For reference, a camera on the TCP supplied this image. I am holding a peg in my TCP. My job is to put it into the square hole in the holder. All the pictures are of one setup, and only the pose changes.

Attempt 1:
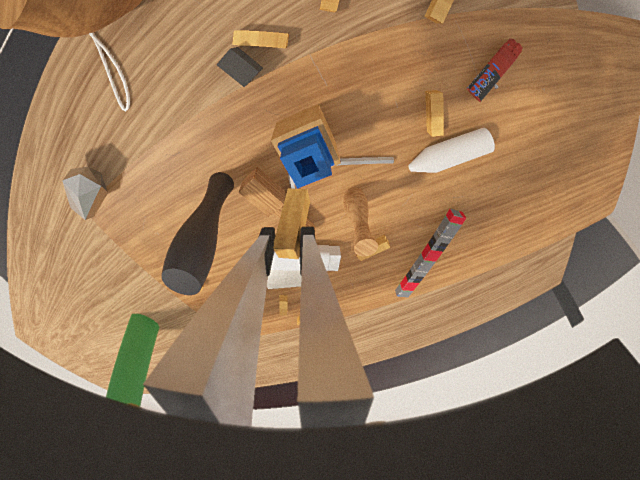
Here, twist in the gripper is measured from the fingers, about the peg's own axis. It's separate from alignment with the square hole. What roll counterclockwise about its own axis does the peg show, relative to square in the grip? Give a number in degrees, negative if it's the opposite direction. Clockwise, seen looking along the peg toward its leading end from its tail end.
8.9
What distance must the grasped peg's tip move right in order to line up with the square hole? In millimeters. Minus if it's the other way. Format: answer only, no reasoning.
3.4
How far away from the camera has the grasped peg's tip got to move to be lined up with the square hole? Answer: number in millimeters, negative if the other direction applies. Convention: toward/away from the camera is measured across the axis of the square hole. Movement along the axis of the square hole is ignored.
-6.7
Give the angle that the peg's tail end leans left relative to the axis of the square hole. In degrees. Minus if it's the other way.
9.4
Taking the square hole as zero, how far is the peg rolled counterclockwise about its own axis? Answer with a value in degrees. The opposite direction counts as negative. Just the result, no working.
-17.1

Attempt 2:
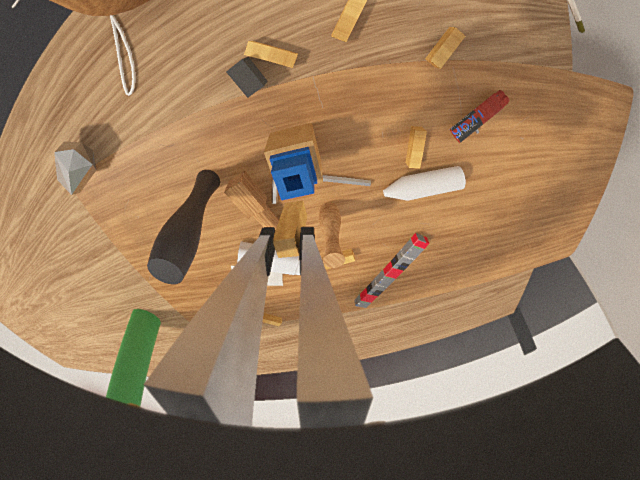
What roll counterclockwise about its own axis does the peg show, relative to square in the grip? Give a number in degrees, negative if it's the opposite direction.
11.5
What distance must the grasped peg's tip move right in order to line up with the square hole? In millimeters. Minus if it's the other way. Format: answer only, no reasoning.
-2.6
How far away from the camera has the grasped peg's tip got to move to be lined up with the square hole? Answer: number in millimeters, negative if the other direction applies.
-1.0
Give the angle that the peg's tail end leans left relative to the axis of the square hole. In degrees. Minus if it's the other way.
6.8
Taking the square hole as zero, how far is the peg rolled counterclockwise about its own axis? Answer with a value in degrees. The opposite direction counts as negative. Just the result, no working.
-1.6

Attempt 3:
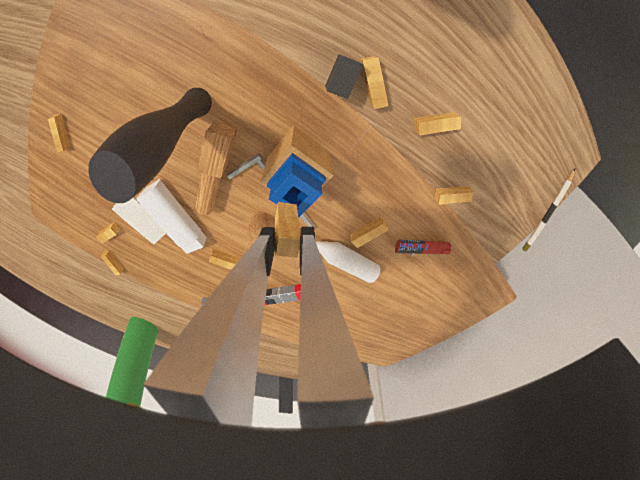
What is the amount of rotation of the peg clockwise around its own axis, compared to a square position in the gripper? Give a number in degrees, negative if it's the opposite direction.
13.3
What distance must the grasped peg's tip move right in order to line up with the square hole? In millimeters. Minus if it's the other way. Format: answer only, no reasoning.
4.6
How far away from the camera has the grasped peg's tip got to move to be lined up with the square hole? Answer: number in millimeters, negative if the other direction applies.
-3.2
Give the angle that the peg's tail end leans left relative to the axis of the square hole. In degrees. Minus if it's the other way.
-4.6
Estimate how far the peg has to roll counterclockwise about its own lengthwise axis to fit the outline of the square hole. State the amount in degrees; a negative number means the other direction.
-25.7

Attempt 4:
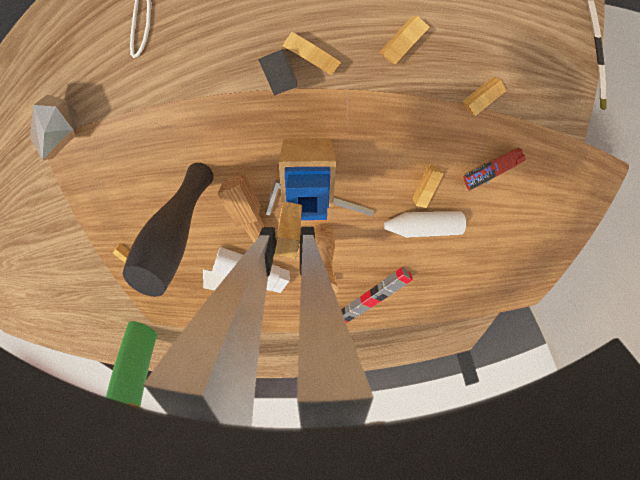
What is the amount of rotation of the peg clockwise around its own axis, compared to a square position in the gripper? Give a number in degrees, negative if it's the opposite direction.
14.1
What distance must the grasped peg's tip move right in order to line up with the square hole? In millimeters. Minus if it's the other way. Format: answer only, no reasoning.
9.0
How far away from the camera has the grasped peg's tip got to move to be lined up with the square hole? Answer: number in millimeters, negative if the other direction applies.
-2.7
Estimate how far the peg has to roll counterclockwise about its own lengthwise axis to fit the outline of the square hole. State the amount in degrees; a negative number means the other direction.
14.1

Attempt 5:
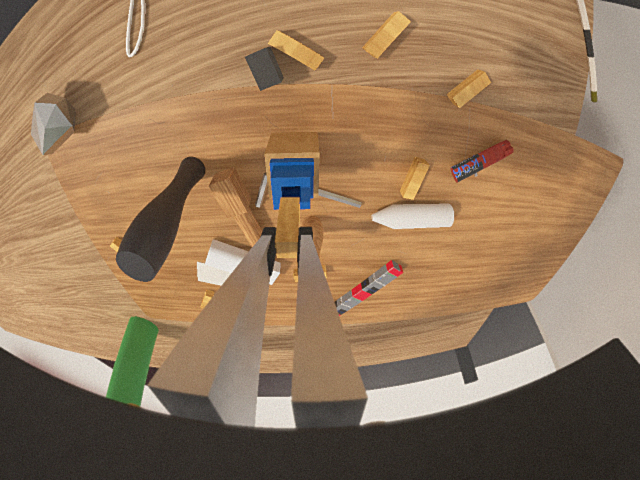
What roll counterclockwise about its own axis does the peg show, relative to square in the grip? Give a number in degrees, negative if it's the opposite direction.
0.0
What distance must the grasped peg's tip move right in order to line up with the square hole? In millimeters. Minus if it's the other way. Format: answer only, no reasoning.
0.0
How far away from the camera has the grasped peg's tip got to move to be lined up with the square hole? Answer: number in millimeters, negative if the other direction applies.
0.0
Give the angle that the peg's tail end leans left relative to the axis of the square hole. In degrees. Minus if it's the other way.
0.0
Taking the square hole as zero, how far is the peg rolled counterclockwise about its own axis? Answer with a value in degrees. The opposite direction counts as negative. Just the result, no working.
0.0

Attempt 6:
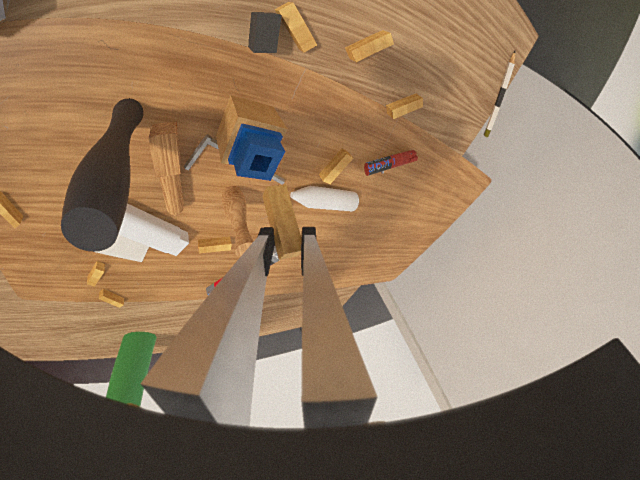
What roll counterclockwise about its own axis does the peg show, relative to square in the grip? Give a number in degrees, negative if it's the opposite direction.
-20.8
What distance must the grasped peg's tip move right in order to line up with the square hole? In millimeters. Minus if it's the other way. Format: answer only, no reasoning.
-1.1
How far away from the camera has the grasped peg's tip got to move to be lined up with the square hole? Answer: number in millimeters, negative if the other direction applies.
1.3
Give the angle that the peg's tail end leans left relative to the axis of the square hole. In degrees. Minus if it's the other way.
6.8
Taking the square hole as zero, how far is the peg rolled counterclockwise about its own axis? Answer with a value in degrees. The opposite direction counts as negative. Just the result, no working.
14.8

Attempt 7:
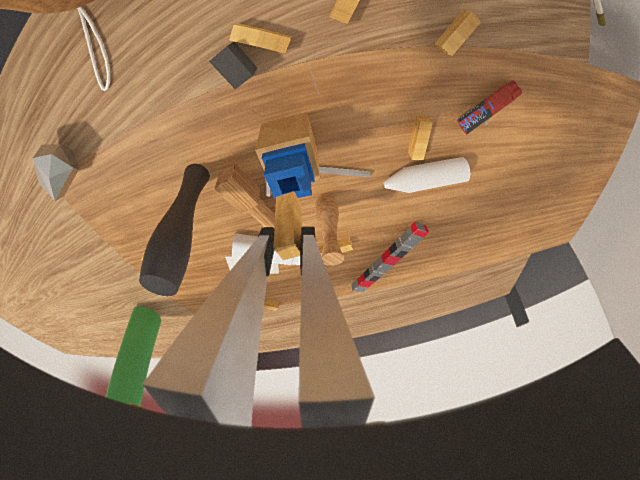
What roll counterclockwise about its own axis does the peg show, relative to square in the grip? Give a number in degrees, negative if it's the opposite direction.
20.3
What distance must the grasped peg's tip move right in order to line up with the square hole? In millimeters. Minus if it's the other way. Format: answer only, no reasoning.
-0.3
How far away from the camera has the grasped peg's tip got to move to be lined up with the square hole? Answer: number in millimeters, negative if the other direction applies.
-0.1
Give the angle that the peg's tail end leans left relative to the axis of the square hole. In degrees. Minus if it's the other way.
0.0
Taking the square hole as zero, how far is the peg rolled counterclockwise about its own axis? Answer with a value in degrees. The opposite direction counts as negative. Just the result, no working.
7.0

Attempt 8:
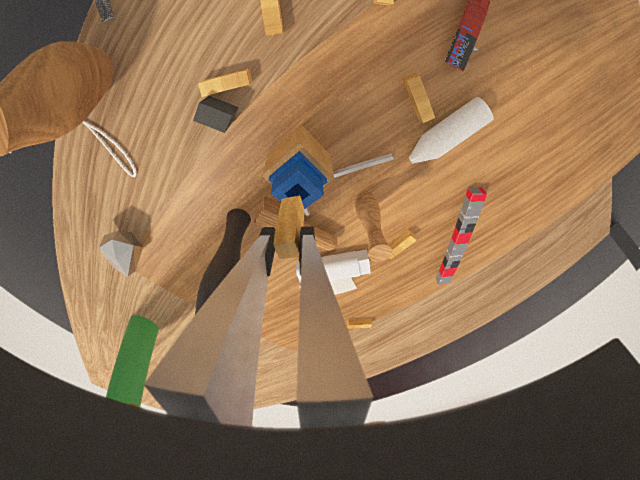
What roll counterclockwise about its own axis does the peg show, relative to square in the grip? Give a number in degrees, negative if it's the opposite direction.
13.0
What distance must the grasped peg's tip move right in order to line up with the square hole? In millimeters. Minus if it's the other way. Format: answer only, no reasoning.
1.8
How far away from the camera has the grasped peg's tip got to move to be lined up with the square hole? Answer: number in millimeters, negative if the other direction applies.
1.6
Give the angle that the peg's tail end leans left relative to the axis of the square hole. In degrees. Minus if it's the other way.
2.8
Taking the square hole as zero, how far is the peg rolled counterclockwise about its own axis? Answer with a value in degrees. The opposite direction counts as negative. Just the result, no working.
-28.3
